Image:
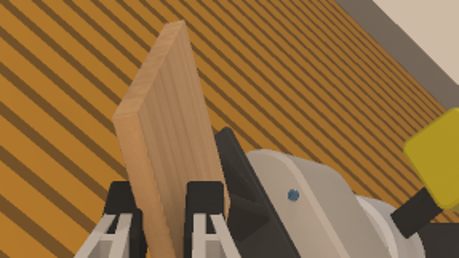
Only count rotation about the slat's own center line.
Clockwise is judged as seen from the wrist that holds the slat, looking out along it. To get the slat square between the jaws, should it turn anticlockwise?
No

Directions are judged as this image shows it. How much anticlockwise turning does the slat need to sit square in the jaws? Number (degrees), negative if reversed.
-13

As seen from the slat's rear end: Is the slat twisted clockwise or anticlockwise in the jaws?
Anticlockwise
